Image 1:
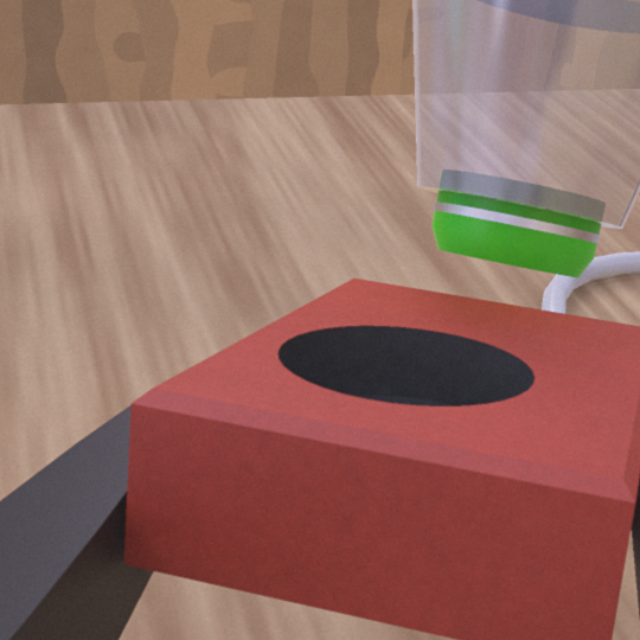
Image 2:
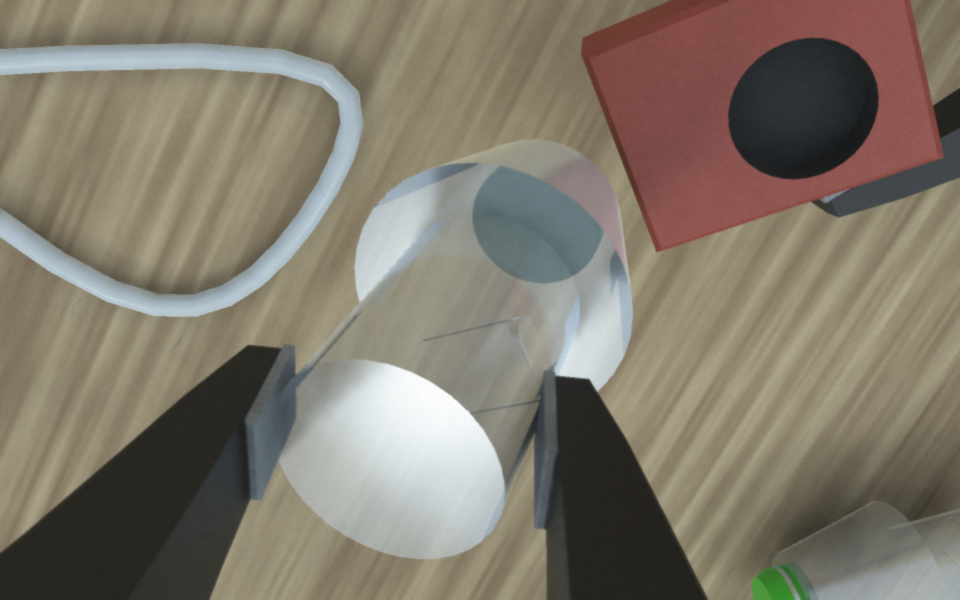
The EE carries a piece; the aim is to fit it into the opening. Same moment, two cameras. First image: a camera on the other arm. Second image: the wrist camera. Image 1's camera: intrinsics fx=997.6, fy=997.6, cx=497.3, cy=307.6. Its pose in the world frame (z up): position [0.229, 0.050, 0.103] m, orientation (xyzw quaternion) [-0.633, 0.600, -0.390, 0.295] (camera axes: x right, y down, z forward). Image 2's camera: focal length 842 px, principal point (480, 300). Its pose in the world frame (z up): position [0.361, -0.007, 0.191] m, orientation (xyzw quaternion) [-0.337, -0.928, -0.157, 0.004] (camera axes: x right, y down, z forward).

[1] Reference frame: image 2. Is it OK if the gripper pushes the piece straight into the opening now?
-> No. Swing the piece's tail end 11° to the right, pivoting on its tip. Move the piece 47.5 mm to the right and 4.5 mm nearer to the camera. Then slide it straight in.
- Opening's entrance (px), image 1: (408, 361)
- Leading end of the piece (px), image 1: (508, 263)
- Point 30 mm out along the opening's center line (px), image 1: (442, 53)
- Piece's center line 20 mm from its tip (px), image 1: (536, 126)
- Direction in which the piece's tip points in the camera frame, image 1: [-0.20, 0.98, 0.06]
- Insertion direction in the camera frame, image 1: [-0.13, 0.96, 0.24]
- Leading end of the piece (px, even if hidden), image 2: (549, 201)
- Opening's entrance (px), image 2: (802, 111)
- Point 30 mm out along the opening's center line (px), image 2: (844, 166)
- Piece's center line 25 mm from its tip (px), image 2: (514, 258)
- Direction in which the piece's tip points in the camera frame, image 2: [0.31, -0.48, 0.82]
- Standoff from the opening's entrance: 2.1 mm
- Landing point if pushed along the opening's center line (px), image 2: (550, 197)
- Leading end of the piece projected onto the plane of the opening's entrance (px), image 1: (506, 277)
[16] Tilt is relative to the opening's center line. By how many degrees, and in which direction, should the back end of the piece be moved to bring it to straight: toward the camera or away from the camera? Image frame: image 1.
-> 10°, toward the camera
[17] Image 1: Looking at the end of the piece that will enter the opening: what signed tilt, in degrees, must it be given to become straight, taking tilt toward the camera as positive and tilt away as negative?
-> -10°
